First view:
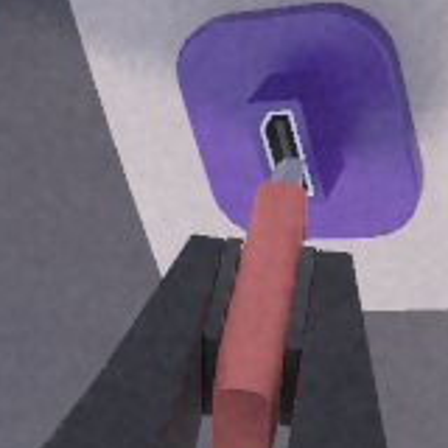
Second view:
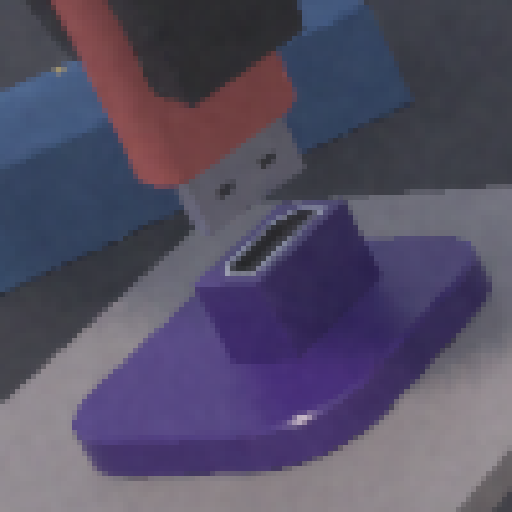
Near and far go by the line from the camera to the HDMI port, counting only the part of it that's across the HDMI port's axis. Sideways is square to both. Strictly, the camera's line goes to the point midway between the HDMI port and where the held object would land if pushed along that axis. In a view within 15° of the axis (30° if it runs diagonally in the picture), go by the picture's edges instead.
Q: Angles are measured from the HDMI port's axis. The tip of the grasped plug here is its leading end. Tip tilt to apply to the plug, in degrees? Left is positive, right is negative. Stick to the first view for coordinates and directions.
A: -13°
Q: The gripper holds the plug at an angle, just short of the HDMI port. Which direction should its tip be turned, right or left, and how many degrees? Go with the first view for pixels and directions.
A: Right, 13 degrees
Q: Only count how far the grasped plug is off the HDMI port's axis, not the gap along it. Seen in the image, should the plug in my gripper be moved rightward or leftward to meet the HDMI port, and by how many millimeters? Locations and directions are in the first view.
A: Leftward, 3.4 mm
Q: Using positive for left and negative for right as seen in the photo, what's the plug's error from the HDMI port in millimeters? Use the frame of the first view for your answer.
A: -3.4 mm
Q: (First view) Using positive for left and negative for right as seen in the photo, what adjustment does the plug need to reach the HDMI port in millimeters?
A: +3.4 mm
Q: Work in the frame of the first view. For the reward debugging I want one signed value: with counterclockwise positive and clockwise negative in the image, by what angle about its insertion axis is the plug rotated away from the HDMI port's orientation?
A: -19°
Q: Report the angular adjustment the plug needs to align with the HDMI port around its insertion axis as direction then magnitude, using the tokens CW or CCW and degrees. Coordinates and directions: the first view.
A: CCW 19
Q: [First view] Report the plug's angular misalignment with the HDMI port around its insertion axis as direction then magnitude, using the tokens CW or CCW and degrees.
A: CW 19
